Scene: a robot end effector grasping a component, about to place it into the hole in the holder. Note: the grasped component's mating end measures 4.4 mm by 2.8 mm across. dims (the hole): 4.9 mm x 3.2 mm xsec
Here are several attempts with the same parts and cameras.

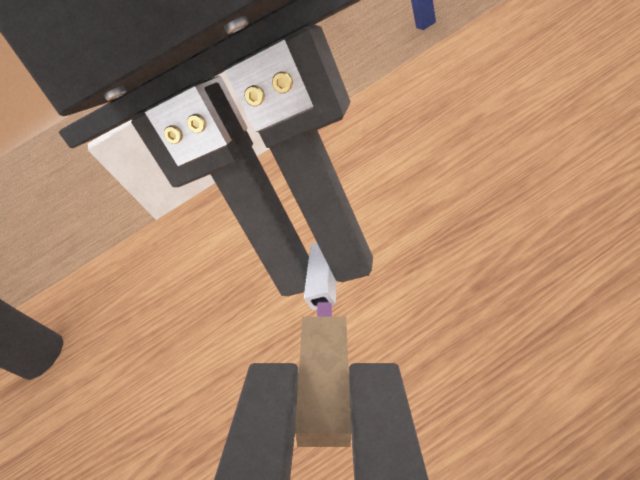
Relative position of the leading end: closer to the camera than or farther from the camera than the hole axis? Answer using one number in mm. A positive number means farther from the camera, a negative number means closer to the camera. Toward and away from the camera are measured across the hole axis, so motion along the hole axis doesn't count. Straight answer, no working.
-0.7
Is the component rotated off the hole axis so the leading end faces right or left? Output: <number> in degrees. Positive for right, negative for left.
-3
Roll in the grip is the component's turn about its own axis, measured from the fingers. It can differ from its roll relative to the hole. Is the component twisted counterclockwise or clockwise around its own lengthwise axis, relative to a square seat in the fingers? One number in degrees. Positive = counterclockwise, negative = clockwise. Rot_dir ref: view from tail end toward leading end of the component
0
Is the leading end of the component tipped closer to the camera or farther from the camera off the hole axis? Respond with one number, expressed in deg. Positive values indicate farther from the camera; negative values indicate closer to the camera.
2
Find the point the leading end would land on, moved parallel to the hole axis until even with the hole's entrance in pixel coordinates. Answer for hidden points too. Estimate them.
[325, 300]
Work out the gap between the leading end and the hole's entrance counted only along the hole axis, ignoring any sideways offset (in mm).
1.8

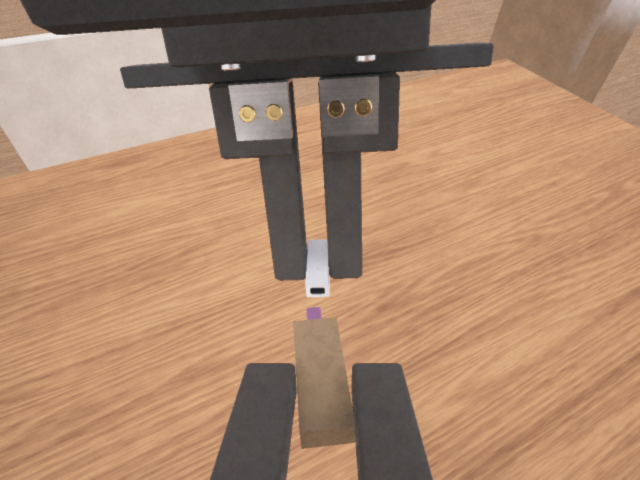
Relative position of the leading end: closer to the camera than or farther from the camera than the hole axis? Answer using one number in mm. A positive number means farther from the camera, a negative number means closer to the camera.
-10.0
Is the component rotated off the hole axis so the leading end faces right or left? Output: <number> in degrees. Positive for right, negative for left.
-6
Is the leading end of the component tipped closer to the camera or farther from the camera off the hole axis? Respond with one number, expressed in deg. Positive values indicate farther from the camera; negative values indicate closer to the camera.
5
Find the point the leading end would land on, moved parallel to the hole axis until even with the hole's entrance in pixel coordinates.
[314, 271]
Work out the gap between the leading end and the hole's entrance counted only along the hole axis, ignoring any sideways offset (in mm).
16.6

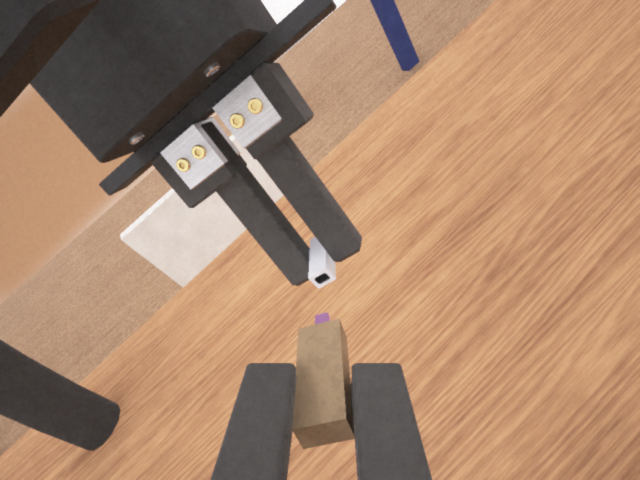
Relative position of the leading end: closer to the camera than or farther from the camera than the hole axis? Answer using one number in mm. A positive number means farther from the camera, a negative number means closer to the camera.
-5.2
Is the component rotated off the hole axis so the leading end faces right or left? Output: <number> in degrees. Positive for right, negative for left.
-1
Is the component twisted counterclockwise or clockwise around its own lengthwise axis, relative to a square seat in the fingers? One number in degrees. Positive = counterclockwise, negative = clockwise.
17
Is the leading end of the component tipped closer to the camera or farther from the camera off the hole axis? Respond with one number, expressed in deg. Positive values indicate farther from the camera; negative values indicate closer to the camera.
6
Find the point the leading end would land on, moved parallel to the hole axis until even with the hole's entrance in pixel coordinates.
[322, 267]
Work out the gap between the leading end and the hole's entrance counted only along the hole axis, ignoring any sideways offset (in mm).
23.6

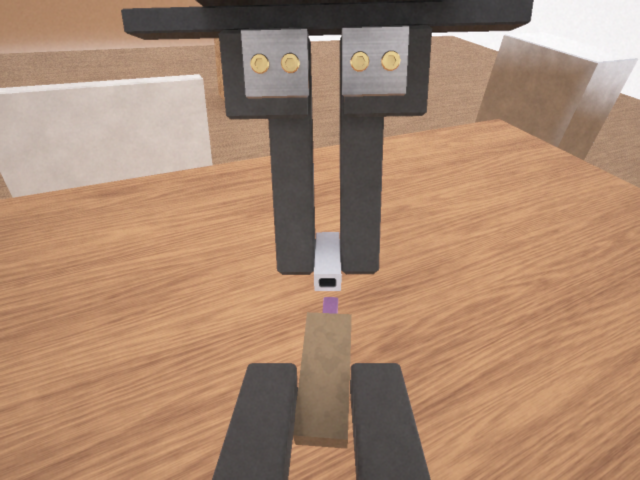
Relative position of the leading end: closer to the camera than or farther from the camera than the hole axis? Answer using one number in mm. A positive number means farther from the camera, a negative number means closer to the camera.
3.8
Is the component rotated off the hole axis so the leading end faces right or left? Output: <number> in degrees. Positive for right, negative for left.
4
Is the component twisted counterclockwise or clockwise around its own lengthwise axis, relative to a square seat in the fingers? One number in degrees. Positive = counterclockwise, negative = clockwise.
1
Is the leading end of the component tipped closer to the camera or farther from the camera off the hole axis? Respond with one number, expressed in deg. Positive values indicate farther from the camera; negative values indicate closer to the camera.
-16
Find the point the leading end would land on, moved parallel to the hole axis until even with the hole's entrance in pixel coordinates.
[331, 292]
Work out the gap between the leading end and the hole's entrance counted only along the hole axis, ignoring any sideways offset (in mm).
3.2

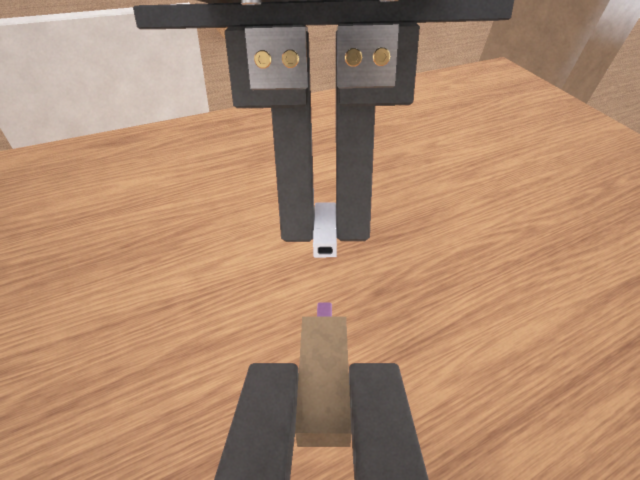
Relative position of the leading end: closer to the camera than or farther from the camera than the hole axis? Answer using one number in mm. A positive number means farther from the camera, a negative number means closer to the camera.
0.0
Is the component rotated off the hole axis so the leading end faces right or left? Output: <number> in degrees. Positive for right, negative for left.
0
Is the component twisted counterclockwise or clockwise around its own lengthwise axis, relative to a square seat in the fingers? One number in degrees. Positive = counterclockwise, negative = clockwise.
0
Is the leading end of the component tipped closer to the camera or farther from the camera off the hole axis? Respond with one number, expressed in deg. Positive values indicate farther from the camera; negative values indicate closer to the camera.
0
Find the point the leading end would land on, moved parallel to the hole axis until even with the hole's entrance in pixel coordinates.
[325, 250]
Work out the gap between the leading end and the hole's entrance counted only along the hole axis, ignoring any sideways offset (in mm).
24.5
